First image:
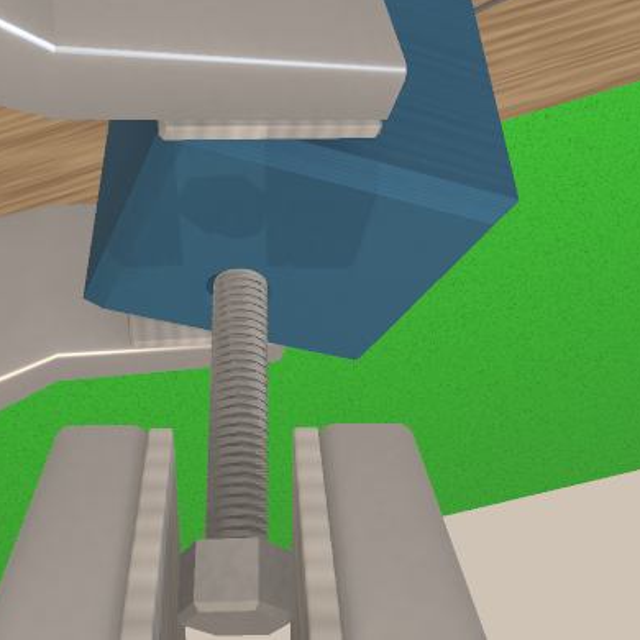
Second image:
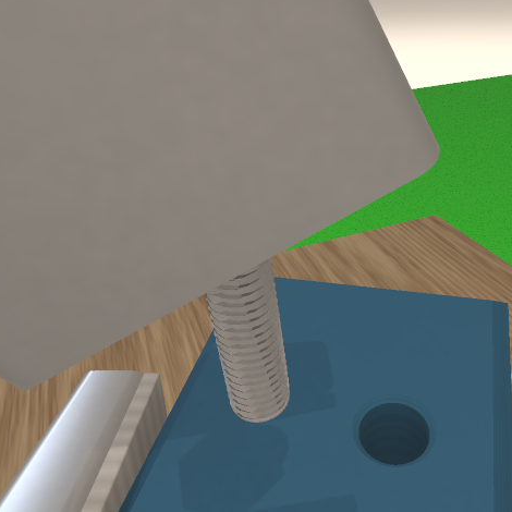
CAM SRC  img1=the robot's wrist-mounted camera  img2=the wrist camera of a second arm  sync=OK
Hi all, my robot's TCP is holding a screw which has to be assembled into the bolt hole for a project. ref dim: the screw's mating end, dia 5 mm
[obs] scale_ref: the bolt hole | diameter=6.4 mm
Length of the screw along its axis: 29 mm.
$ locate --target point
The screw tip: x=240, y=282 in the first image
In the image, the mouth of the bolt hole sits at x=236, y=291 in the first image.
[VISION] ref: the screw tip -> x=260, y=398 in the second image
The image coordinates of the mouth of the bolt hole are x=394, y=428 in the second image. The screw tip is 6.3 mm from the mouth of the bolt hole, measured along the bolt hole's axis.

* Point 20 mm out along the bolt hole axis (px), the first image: x=232, y=476
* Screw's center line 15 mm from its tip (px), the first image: x=238, y=438
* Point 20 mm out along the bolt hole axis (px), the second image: x=397, y=254
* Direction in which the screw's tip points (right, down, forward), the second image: [0.04, 0.82, 0.57]
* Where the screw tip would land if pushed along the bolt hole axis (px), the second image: x=269, y=443
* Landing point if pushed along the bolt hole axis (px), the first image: x=241, y=227

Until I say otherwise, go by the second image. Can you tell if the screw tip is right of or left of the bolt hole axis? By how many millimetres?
11 mm left

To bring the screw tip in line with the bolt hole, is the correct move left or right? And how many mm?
11 mm right

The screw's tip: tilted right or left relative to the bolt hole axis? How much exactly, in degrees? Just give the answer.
0°

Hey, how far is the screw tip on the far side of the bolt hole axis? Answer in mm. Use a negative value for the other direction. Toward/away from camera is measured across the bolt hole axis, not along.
0
